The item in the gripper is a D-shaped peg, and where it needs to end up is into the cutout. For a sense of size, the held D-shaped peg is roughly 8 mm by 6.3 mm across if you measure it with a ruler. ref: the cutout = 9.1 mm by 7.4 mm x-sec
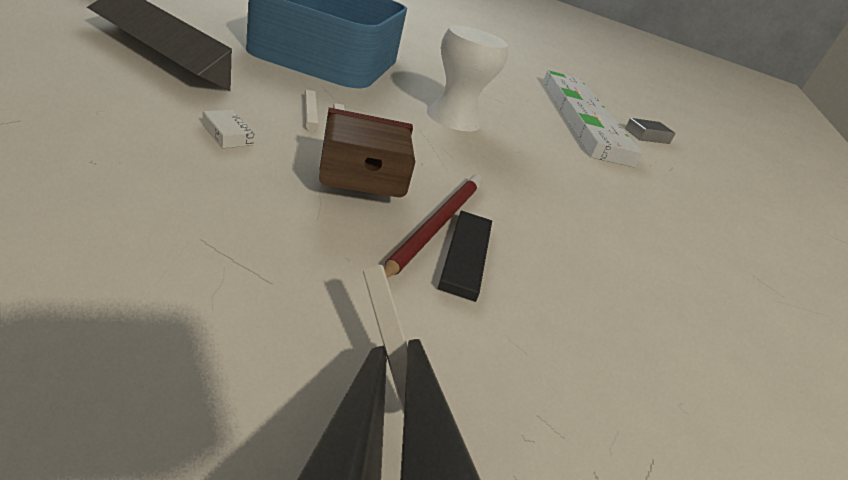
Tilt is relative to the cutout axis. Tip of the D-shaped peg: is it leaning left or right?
Left.
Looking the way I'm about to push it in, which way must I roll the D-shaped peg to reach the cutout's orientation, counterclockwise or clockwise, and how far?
Clockwise, 25°.
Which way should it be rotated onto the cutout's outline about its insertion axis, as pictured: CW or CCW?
CW
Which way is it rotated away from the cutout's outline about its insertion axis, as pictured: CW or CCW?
CCW
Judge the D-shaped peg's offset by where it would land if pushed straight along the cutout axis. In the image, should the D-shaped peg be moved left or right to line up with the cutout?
Right
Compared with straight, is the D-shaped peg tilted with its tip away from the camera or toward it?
It's tilted with its tip toward the camera.
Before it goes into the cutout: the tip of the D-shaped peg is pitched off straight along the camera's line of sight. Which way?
Toward the lens
